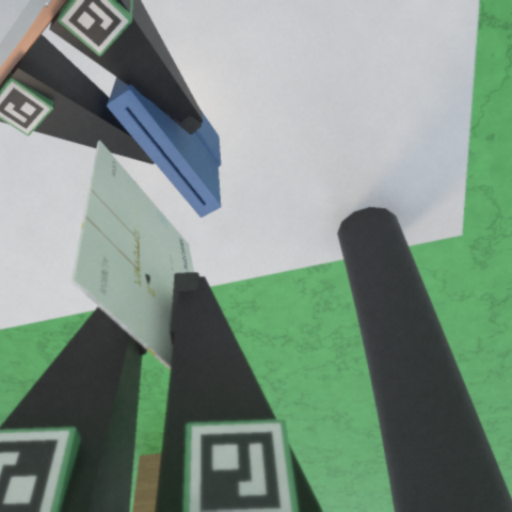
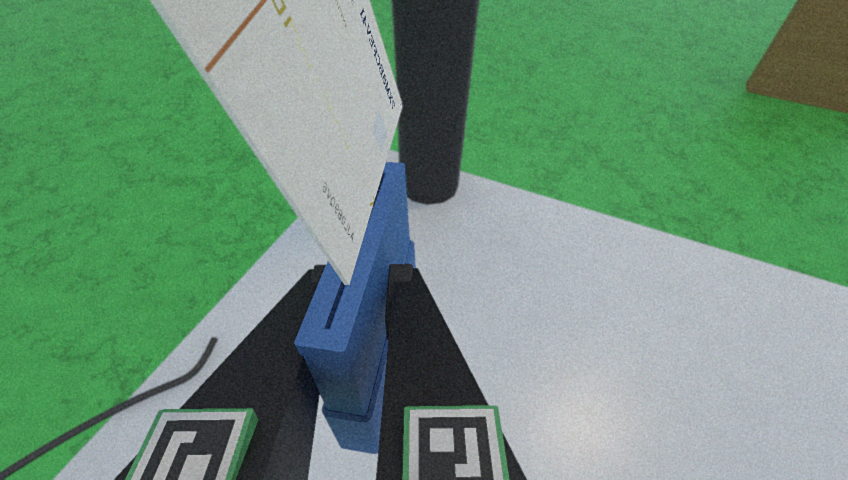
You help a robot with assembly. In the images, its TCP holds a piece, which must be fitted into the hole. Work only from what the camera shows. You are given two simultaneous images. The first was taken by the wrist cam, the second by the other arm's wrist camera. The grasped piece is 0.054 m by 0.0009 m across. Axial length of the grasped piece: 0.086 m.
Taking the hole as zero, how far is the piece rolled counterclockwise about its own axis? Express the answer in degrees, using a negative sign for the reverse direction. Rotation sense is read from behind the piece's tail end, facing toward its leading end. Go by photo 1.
0.4
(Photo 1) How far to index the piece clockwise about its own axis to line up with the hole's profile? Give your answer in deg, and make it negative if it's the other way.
0.4
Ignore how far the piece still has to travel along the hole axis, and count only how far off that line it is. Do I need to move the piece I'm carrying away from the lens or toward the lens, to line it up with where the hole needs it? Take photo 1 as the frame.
I need to move it toward the lens.
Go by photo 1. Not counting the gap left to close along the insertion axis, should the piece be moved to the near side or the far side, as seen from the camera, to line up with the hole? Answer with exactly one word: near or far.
near
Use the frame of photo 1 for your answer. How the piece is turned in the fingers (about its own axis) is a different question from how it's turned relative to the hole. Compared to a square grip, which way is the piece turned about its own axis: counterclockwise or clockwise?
Counterclockwise
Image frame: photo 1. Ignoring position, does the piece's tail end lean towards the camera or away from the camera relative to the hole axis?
Towards
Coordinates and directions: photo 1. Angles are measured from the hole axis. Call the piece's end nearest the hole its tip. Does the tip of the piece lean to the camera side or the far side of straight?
It leans to the far side, by 11.2°.
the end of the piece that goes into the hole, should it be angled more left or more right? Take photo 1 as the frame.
right
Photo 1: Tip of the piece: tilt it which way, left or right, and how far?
5.0° to the right
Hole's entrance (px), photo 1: (169, 160)
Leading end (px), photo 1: (146, 196)
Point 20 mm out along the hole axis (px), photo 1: (166, 188)
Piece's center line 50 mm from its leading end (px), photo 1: (151, 268)
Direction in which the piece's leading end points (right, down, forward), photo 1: [-0.15, -0.53, 0.83]
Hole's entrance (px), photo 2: (359, 237)
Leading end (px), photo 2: (378, 180)
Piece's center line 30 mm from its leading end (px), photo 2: (322, 50)
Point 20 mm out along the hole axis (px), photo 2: (347, 177)
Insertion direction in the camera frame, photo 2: [0.03, 0.68, 0.74]
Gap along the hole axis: 22 mm
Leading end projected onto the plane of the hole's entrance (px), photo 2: (387, 246)
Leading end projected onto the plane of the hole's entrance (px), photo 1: (150, 166)
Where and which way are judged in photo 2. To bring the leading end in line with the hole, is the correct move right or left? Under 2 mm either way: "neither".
Left
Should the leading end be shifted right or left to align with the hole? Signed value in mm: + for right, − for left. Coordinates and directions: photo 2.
-7
